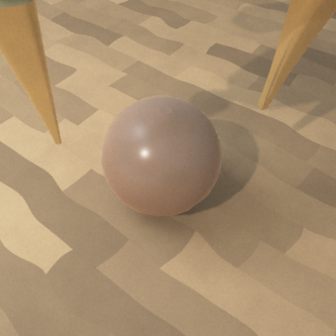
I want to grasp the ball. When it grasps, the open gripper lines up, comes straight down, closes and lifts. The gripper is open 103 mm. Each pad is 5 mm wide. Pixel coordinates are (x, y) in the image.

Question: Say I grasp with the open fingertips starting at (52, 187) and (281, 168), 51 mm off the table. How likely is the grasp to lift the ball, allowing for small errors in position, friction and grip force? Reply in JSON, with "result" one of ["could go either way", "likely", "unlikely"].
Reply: {"result": "unlikely"}
